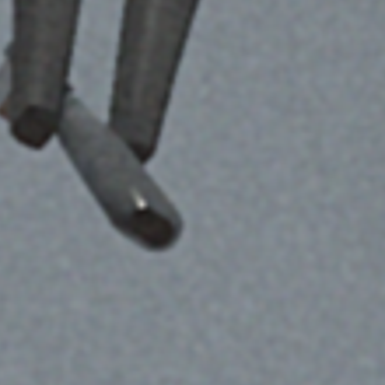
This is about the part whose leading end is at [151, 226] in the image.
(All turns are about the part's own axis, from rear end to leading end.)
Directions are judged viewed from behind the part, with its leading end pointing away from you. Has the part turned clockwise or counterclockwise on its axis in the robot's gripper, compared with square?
Counterclockwise
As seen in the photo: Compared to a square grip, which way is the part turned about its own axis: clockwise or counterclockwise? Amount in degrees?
Clockwise, 14°
